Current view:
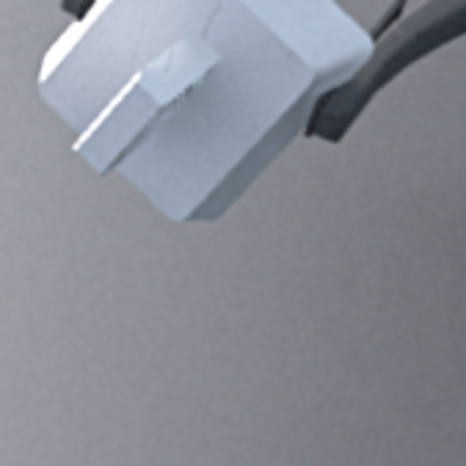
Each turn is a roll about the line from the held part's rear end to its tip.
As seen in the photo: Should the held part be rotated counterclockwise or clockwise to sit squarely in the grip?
counterclockwise

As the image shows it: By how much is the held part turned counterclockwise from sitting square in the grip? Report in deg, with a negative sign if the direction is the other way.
-19

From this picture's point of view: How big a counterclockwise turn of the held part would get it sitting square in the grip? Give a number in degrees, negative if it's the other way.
19
